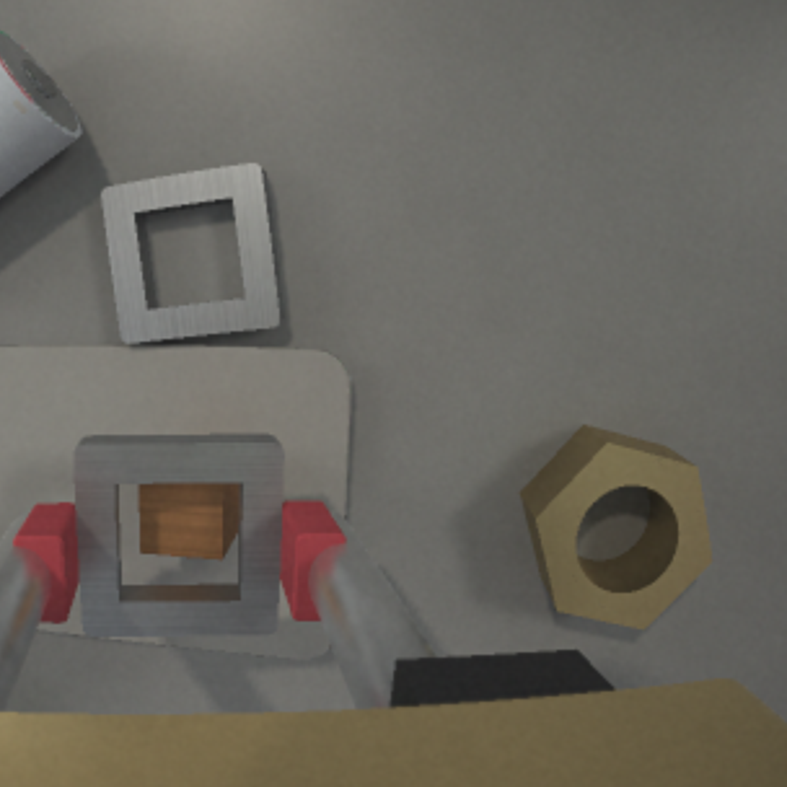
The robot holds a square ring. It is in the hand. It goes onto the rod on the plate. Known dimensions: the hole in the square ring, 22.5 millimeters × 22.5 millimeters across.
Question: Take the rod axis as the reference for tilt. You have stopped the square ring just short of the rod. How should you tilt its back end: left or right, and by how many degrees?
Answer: Left, 14.5°
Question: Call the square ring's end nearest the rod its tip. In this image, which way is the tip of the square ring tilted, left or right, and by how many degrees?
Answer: Left, 14.5 degrees
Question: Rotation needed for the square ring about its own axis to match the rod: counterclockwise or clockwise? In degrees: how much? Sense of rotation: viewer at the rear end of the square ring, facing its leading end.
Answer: 0.0°
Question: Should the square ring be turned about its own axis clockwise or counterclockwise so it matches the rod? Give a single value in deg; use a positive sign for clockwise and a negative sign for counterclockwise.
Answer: 0.0
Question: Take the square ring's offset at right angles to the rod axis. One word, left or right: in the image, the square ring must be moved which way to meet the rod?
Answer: left
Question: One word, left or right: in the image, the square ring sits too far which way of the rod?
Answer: right
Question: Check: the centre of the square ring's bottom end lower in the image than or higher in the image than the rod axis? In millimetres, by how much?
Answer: 1.0 mm lower
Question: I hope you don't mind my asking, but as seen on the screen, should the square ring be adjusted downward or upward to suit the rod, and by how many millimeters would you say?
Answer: Upward, 1.0 mm
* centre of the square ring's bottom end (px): [179, 529]
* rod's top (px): [180, 516]
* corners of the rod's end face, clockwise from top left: [138, 471], [223, 476], [222, 560], [140, 553]
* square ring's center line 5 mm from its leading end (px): [179, 538]
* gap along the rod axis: 4.8 mm
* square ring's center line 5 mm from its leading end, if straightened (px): [172, 538]
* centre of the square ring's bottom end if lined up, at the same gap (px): [174, 523]
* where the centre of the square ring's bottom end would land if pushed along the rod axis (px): [185, 521]
